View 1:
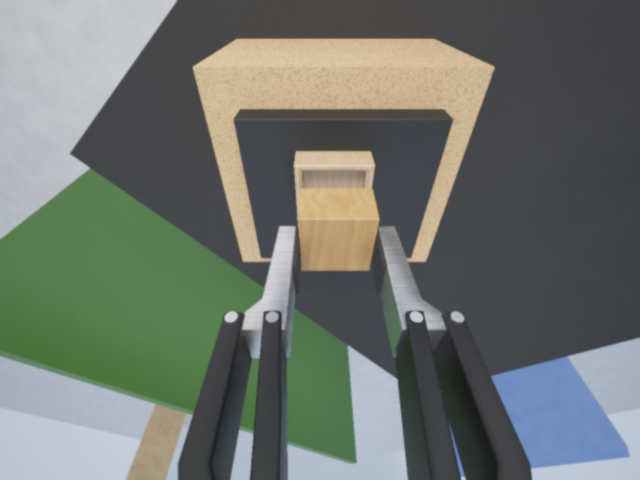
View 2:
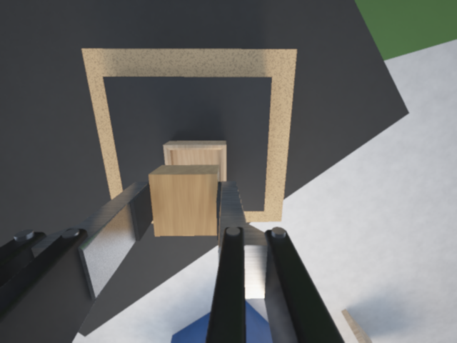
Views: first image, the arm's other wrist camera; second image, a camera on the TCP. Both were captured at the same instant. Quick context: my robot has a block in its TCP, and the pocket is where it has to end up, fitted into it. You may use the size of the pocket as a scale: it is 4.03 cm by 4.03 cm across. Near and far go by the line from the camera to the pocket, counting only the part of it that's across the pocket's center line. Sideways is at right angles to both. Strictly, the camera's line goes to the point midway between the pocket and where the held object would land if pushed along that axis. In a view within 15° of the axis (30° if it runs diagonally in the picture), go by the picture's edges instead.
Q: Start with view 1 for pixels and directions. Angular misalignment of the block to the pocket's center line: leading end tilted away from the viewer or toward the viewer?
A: Toward

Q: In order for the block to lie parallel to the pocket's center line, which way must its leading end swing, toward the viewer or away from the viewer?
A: Away

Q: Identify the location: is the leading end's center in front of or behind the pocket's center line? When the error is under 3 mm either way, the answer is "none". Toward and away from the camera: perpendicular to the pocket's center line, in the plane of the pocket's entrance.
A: In front

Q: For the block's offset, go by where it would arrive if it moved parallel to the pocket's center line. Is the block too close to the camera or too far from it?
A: Too close

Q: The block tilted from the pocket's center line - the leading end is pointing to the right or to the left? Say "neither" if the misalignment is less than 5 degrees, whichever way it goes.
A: neither

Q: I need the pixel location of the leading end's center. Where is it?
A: [335, 216]

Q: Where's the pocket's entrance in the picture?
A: [333, 199]

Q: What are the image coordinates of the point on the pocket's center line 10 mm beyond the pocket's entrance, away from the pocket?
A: [333, 208]

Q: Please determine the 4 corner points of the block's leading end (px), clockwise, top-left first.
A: [300, 188], [372, 188], [364, 239], [303, 239]

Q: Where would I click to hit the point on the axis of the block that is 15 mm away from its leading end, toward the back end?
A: [336, 233]

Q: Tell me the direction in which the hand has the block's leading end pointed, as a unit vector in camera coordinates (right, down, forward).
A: [0.00, -0.71, 0.70]

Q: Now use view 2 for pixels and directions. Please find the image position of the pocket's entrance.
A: [196, 174]

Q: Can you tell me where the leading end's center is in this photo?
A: [191, 191]

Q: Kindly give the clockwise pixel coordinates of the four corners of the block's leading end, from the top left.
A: [162, 164], [218, 164], [219, 216], [166, 216]

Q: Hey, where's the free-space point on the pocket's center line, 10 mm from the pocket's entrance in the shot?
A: [194, 178]

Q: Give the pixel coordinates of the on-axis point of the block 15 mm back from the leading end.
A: [188, 199]

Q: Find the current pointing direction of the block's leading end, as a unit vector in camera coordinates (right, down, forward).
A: [-0.01, -0.25, 0.97]

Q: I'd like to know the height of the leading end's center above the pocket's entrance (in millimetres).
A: 24.1 mm

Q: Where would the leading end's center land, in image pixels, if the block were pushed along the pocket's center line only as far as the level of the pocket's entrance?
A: [196, 180]

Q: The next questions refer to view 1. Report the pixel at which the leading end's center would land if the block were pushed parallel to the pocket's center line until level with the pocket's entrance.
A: [333, 193]

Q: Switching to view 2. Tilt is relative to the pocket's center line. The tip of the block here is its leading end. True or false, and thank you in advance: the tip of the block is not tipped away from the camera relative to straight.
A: False

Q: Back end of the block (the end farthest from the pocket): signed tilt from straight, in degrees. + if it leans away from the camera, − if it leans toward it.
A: -3°
